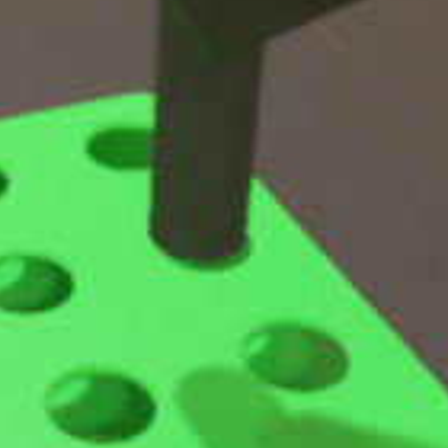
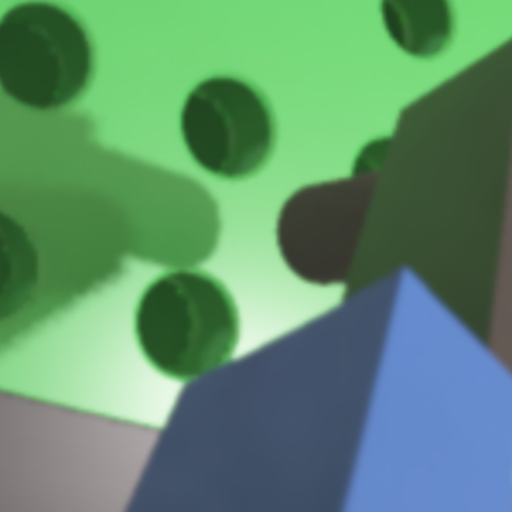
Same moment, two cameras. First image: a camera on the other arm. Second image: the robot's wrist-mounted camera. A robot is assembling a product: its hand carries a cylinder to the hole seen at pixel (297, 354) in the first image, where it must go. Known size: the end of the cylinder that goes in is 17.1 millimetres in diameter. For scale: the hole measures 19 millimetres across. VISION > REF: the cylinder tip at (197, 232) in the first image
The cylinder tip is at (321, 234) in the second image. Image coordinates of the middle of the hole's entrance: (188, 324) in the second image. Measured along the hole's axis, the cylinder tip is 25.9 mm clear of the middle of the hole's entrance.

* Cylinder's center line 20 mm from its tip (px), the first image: (203, 133)
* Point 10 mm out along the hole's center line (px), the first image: (302, 311)
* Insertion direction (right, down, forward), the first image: [0.04, 0.81, 0.58]
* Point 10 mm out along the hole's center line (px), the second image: (213, 325)
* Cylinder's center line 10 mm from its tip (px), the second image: (355, 230)
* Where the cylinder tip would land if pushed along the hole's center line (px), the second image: (246, 243)
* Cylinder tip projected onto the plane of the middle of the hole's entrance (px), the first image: (189, 349)
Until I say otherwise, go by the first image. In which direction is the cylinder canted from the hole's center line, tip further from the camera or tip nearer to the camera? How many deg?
0 degrees
